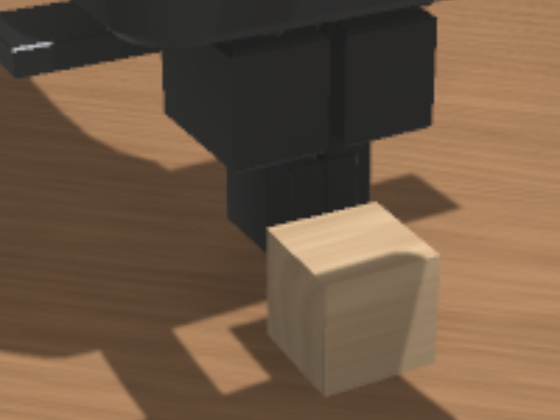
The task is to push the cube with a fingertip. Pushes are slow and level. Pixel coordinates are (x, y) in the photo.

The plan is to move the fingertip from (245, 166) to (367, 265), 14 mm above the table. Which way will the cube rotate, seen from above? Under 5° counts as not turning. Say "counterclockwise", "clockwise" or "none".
clockwise
